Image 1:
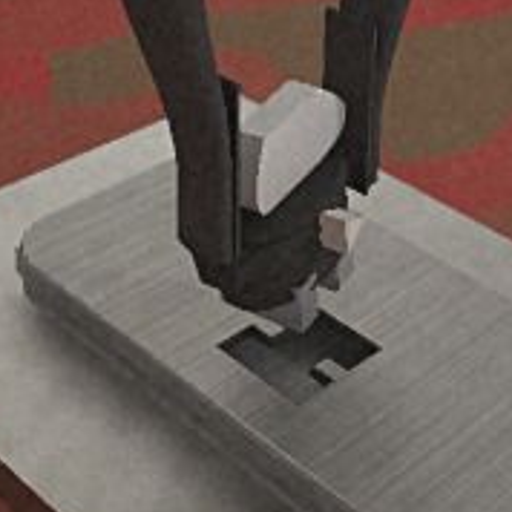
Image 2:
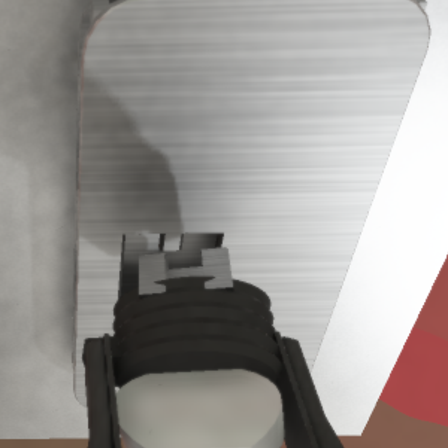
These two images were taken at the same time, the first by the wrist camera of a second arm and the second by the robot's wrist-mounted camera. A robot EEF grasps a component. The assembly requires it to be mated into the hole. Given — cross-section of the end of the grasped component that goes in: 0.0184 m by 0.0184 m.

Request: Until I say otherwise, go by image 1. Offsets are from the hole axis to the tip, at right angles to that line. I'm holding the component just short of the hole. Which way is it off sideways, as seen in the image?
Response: Left.
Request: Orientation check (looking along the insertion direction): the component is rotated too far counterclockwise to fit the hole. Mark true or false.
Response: True
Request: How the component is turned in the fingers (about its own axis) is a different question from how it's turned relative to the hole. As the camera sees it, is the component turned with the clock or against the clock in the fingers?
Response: against
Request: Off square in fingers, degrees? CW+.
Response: -13°
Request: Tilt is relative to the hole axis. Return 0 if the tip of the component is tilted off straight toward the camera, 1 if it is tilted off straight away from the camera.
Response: 1
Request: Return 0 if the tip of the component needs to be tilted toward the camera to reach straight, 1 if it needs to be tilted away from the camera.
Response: 0
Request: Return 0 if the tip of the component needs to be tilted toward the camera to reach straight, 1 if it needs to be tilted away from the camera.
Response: 0
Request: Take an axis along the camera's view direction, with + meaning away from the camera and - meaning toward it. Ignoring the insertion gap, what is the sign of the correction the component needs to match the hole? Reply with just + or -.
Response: -
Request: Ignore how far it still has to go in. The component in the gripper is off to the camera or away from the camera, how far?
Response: Away from the camera, 6 mm.
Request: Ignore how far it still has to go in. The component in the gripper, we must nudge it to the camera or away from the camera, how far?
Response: To the camera, 6 mm.
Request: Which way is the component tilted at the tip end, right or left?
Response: Right
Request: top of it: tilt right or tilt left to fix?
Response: right
